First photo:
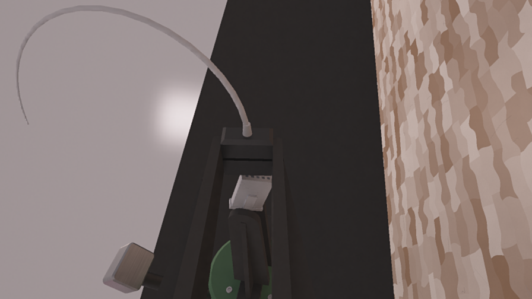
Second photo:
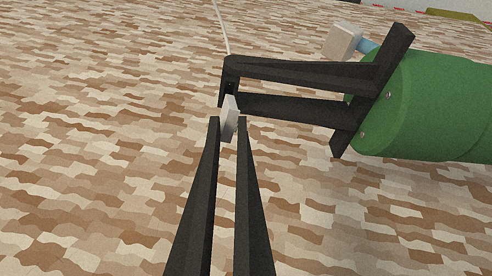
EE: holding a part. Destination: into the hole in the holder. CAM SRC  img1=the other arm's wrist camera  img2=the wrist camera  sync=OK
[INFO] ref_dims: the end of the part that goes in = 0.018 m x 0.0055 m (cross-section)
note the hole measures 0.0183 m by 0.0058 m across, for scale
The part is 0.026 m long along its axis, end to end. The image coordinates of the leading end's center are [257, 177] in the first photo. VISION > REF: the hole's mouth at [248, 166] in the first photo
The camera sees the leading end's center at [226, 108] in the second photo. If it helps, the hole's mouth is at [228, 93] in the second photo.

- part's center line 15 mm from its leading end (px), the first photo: [250, 194]
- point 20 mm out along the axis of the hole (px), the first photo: [249, 189]
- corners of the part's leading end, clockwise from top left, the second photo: [225, 93], [234, 95], [226, 122], [218, 120]
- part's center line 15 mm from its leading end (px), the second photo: [228, 118]
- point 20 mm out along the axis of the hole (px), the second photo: [225, 114]
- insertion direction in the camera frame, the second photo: [0.02, -0.69, 0.72]
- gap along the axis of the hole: 8.5 mm
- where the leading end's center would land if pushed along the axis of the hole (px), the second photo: [227, 99]
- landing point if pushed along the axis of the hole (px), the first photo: [257, 167]

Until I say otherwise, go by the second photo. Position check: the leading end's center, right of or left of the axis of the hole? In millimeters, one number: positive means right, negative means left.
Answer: -0.2

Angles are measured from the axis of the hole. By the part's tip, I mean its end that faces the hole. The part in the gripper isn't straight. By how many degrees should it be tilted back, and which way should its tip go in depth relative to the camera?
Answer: 16°, tip toward the camera

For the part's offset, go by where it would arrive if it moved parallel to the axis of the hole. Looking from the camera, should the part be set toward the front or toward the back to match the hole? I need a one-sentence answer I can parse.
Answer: It should be set toward the front.

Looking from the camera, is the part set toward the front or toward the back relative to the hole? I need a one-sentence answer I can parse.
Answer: It is set toward the back.

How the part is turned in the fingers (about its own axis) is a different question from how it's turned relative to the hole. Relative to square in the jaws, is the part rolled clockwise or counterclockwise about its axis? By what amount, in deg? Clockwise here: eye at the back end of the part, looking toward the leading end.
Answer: 17 degrees clockwise

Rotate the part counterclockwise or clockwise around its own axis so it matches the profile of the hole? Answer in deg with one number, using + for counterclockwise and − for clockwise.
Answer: 8

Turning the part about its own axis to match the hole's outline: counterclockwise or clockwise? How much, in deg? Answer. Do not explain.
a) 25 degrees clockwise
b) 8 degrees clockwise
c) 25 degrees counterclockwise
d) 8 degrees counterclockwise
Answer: d
